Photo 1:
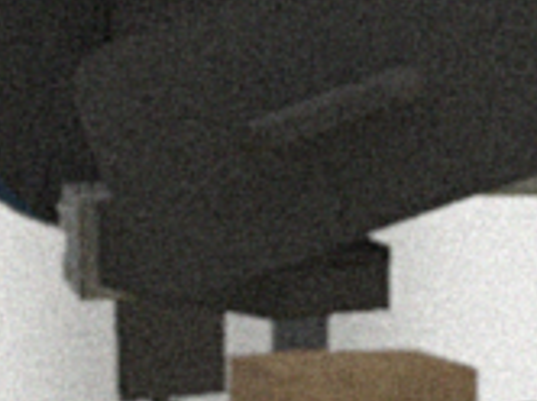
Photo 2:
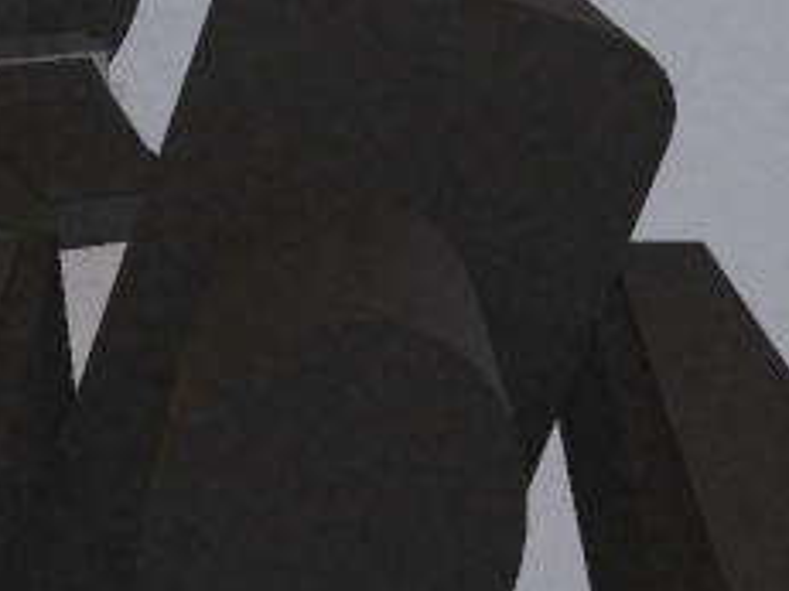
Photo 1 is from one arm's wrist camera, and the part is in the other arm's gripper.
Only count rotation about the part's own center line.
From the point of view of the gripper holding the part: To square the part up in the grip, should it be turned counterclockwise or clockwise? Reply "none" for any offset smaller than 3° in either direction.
Counterclockwise
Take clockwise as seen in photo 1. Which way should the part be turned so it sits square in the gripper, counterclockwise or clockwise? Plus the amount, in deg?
Clockwise, 19°
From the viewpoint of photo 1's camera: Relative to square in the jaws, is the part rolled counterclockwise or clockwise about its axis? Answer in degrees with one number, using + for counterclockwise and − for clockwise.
+19
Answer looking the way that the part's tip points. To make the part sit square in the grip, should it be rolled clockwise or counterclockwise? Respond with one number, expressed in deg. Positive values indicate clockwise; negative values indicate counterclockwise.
-19
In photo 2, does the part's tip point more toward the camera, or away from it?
Away
